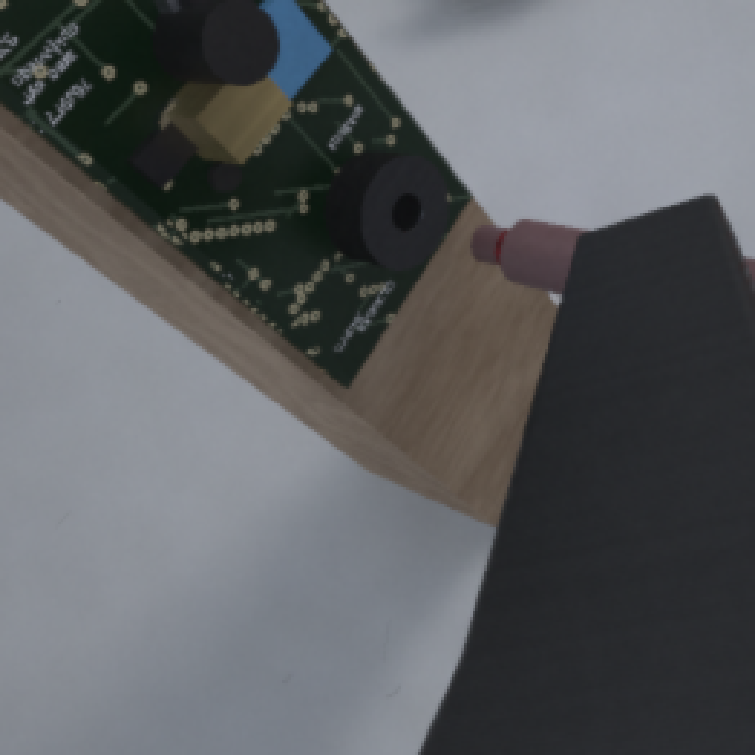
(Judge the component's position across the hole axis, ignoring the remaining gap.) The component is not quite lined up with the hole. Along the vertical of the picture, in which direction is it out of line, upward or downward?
Downward

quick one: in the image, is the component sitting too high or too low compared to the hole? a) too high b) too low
b
